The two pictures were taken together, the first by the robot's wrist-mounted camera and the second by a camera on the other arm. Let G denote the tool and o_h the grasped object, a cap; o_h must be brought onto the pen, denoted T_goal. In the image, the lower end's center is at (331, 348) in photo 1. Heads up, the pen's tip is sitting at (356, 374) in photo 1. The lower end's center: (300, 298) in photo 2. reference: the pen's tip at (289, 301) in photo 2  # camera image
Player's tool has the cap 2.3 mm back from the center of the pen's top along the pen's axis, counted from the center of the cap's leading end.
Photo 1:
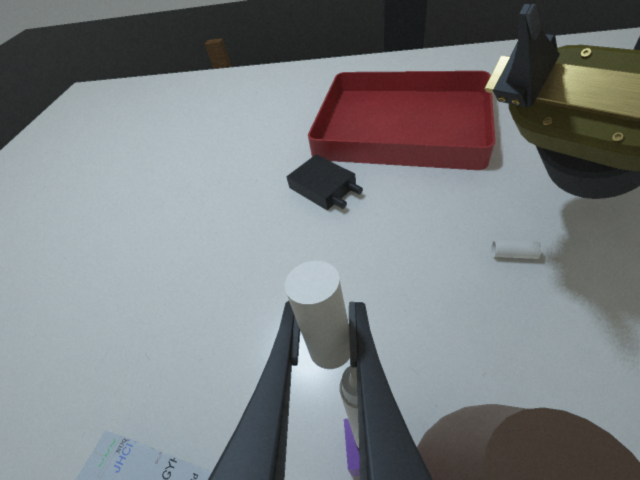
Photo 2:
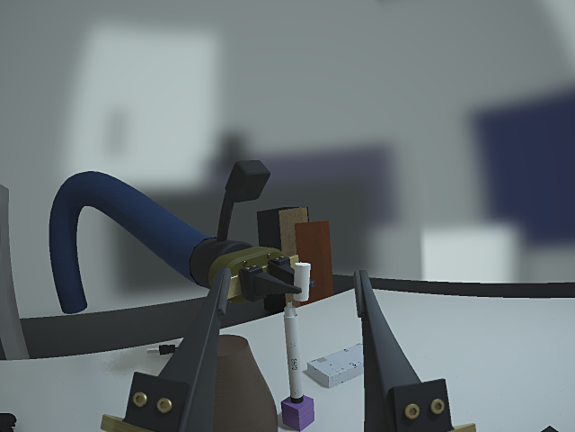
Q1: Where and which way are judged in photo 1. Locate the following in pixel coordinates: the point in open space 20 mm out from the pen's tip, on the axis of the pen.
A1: (352, 350)
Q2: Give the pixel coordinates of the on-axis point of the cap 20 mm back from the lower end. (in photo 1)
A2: (321, 313)
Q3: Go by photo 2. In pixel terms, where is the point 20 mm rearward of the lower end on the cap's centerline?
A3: (301, 279)
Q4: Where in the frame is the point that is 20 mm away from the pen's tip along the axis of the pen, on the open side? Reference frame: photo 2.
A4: (287, 282)
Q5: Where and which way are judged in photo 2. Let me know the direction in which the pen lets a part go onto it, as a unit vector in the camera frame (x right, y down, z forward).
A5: [0.07, 1.00, -0.04]
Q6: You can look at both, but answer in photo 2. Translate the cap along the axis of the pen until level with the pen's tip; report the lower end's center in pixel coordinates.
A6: (300, 301)
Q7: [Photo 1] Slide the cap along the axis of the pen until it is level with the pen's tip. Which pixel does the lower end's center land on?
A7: (331, 351)
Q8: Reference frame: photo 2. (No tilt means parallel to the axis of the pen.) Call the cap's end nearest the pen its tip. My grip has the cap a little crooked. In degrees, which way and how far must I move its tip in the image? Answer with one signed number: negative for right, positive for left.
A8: -7°
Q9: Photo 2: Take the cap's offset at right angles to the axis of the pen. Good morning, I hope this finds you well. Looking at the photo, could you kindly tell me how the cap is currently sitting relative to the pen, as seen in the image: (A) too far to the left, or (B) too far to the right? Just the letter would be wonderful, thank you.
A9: B
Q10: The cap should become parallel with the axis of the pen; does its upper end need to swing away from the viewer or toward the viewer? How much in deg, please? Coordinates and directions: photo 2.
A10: 4 degrees away
